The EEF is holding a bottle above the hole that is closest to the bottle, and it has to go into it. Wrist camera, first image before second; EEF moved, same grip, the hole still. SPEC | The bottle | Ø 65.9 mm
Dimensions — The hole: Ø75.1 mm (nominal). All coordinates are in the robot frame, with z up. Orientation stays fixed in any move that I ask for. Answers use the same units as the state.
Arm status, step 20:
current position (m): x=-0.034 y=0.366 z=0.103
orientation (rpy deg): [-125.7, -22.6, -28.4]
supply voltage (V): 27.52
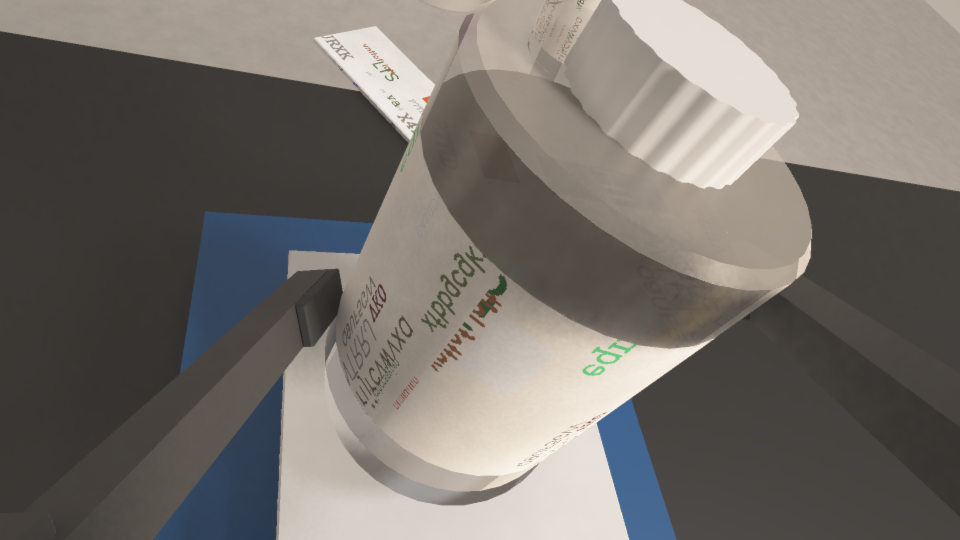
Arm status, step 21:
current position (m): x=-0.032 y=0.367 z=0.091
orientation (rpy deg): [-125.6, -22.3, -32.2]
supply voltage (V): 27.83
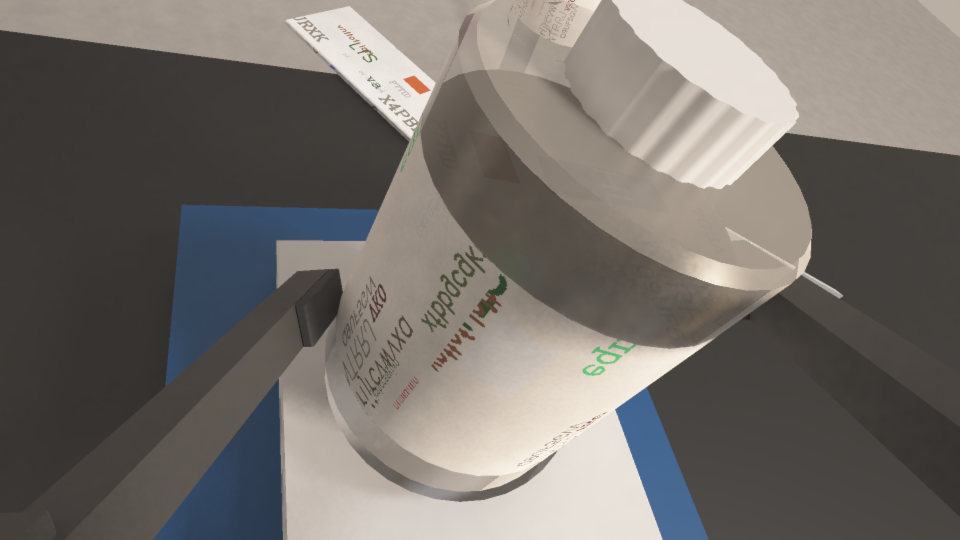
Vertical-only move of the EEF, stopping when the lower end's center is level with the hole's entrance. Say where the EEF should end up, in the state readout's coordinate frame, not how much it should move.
x=-0.032 y=0.367 z=0.077
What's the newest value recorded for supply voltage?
27.83 V
